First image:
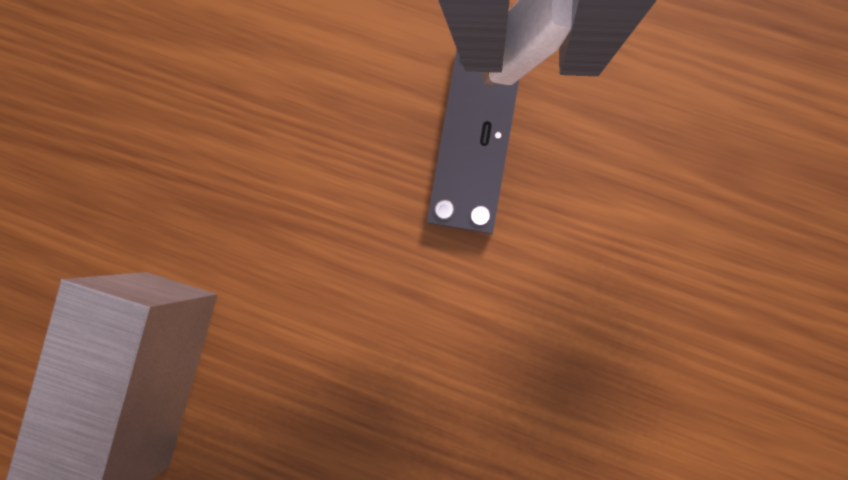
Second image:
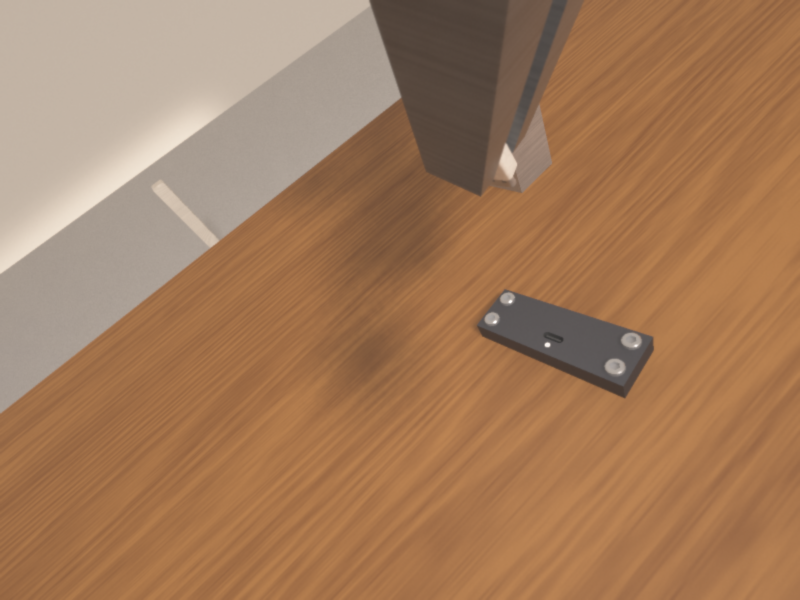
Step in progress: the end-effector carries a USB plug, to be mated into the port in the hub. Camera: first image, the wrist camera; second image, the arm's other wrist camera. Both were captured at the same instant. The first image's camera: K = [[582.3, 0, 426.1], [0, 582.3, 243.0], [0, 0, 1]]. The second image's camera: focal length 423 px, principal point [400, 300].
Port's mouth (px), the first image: [485, 133]
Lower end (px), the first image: [488, 68]
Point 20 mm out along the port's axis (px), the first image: [486, 121]
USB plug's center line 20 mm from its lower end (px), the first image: [530, 30]
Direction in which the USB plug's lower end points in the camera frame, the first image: [-0.30, 0.07, 0.95]
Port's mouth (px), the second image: [553, 337]
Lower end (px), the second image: [503, 183]
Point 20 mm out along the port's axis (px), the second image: [543, 307]
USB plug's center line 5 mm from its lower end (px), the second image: [497, 174]
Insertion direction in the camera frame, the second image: [0.42, 0.63, 0.65]
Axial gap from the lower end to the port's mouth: 79.5 mm
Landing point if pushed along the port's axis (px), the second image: [552, 336]
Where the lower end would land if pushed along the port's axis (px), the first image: [484, 135]
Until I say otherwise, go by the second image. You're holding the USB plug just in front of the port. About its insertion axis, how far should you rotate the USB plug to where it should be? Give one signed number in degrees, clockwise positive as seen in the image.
+6°
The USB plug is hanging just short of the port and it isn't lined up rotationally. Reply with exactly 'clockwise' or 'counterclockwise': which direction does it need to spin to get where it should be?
clockwise
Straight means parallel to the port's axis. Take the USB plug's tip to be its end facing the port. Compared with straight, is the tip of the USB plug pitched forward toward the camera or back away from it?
The tip is pitched back away from the camera.
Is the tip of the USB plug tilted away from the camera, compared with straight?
Yes
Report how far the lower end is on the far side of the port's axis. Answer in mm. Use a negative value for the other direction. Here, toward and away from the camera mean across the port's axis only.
0.6
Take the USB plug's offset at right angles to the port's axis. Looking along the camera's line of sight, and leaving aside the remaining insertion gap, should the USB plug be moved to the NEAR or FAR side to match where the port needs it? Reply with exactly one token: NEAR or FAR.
NEAR
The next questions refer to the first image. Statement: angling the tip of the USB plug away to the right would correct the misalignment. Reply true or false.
true
